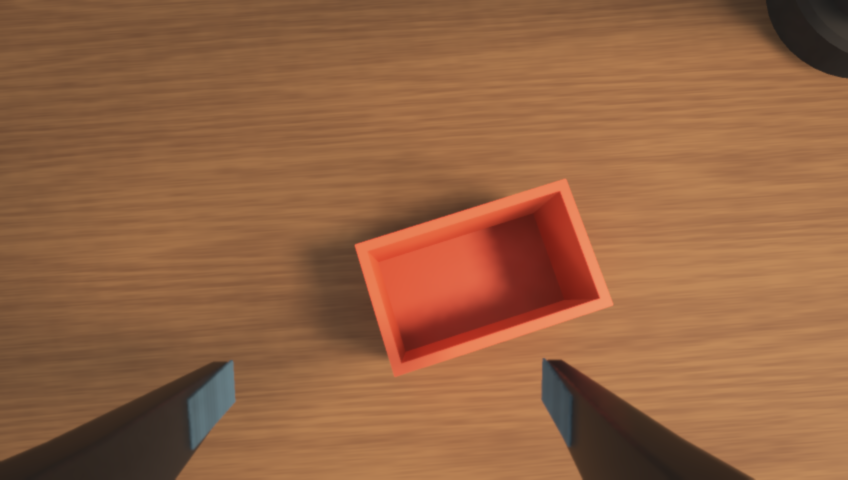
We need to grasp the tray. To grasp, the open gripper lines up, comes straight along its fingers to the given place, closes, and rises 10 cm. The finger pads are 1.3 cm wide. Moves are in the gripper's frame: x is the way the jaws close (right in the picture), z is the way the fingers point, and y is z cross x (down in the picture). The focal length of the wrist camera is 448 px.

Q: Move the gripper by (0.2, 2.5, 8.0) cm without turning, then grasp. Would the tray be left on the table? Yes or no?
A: Yes

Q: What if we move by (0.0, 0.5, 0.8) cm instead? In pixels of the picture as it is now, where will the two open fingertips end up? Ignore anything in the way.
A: (246, 384) and (534, 383)

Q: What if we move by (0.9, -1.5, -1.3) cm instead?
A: (244, 345) and (591, 343)
